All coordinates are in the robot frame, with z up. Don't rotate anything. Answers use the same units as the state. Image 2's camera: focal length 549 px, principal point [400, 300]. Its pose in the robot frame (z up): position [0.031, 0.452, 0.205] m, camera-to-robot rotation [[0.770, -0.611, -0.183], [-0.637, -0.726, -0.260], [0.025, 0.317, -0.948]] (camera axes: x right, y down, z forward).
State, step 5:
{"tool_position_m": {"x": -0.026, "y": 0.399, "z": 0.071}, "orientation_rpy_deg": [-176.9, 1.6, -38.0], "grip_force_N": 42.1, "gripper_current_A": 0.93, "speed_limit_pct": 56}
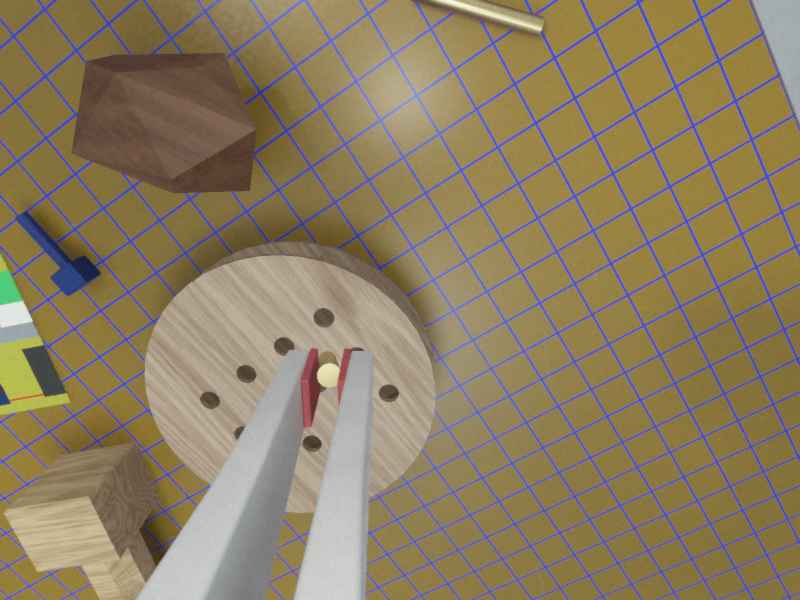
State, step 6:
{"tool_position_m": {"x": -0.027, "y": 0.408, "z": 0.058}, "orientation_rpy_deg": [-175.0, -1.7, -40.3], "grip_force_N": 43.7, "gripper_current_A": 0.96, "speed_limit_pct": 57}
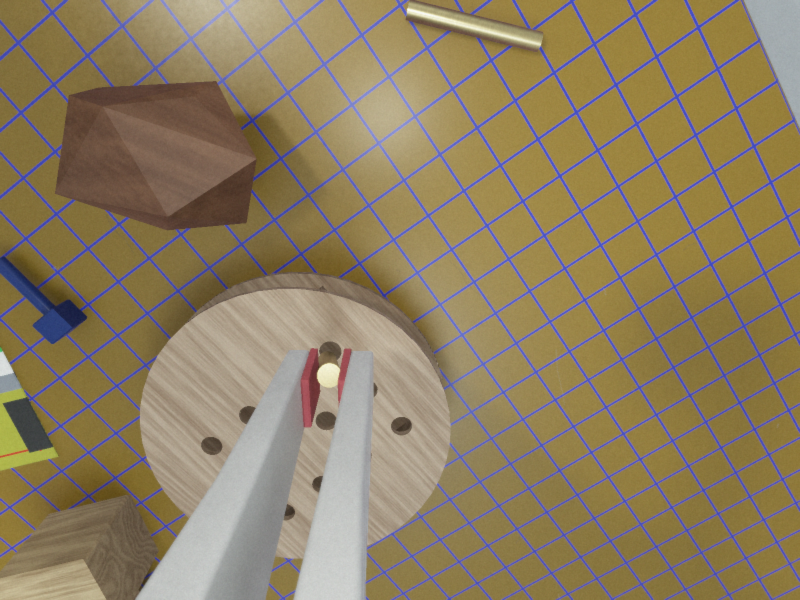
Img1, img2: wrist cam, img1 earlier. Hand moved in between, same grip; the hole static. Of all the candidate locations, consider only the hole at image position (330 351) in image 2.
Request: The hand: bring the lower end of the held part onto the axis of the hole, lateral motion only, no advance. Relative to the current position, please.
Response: {"x": 0.000, "y": 0.000, "z": 0.000}

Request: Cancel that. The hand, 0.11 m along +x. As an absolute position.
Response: {"x": 0.083, "y": 0.408, "z": 0.058}

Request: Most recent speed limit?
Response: 57%

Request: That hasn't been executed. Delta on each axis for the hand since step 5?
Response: {"x": -0.001, "y": 0.009, "z": -0.013}
